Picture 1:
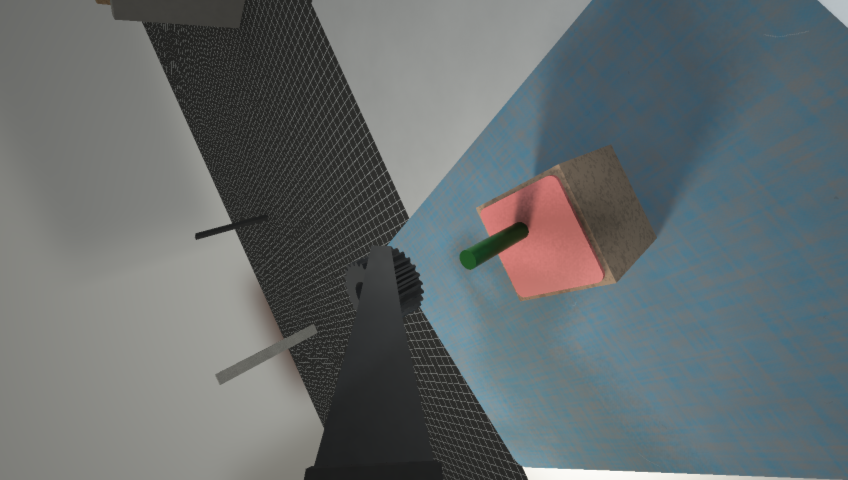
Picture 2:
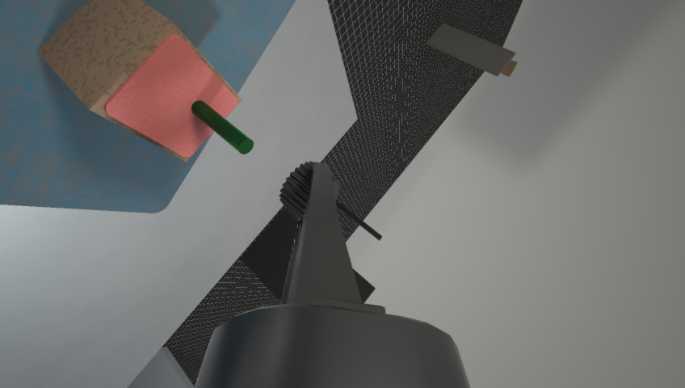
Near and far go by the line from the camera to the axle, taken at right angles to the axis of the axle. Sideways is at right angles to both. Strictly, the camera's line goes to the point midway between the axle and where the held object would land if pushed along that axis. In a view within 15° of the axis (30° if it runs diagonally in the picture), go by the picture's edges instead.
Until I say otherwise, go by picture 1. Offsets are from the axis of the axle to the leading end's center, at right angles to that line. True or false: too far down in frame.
False
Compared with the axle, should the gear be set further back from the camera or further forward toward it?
Further forward
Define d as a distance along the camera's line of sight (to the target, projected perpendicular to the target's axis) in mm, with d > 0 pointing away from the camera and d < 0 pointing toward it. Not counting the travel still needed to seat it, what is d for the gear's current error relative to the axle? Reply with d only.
2.8
